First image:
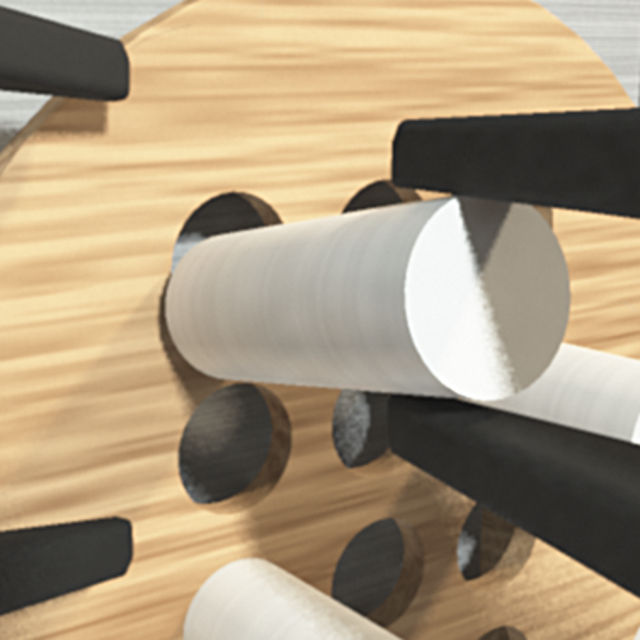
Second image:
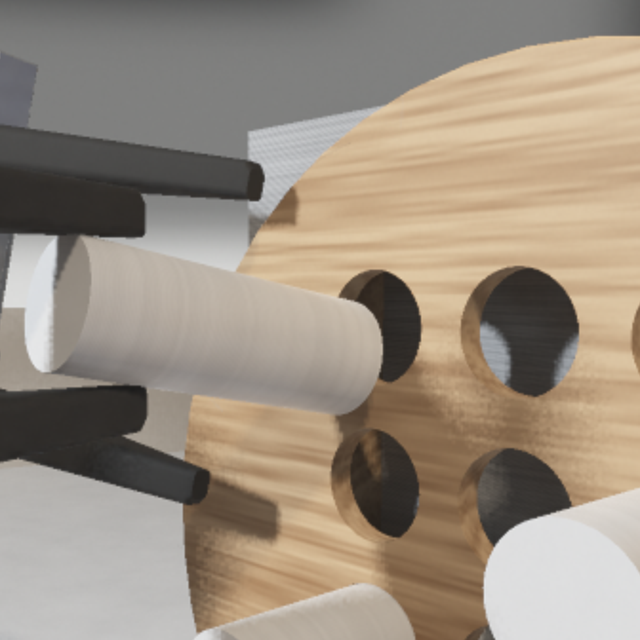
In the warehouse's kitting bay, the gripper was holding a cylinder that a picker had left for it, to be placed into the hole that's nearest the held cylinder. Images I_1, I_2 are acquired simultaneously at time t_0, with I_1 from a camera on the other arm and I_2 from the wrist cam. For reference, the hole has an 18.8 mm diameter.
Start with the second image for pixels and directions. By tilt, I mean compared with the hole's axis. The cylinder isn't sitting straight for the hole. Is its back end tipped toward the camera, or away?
Away

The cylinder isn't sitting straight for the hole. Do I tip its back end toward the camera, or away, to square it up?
Toward

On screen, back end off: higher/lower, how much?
Higher, 11.1°

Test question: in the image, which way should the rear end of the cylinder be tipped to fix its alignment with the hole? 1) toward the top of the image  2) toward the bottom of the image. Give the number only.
2

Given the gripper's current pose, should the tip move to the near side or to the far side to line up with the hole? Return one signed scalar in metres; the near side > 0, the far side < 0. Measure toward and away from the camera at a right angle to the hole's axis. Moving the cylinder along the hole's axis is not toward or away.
0.0036

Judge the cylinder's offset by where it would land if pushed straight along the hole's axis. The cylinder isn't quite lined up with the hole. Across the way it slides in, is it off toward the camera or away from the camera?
away
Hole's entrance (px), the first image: [233, 263]
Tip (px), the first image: [232, 307]
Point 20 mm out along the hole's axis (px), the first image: [326, 283]
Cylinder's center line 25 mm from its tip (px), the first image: [337, 302]
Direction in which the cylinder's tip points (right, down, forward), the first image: [-0.46, -0.02, 0.89]
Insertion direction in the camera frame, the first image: [-0.55, -0.20, 0.82]
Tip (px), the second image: [340, 357]
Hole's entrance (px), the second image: [374, 327]
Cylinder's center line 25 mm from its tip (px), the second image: [215, 333]
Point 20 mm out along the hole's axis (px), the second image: [285, 331]
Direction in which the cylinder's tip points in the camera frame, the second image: [0.80, 0.15, 0.59]
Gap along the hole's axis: 0.0045 m
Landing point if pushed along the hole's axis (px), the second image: [359, 356]
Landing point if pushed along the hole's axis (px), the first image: [213, 301]
